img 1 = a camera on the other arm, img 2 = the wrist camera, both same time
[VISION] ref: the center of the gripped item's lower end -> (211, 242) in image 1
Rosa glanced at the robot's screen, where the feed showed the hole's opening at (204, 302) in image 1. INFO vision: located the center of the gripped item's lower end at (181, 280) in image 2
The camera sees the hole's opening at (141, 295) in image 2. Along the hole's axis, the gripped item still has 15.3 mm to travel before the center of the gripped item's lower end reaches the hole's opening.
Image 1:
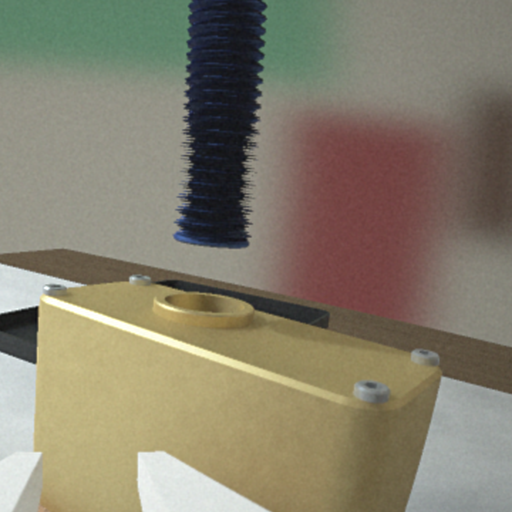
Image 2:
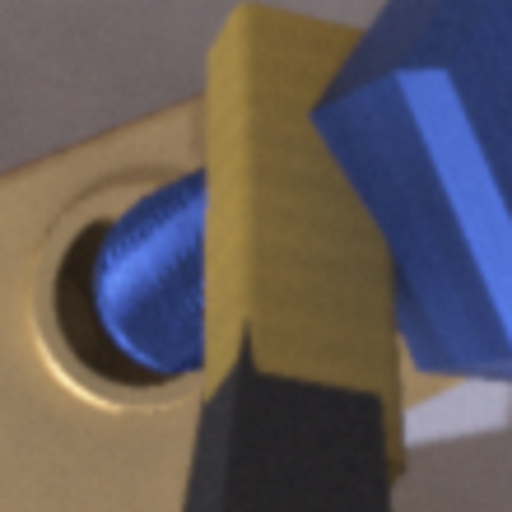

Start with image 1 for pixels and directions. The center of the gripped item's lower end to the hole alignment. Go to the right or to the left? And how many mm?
left, 0.1 mm
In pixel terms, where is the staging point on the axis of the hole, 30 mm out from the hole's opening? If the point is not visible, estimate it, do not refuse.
(216, 183)
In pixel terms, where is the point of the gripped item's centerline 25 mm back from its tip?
(219, 142)
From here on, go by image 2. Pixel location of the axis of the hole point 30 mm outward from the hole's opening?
(224, 266)
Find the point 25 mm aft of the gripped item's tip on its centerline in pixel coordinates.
(259, 254)
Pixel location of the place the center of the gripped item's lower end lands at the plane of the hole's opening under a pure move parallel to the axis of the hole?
(141, 294)
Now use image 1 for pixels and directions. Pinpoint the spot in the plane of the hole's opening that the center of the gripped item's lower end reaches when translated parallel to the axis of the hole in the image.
(205, 302)
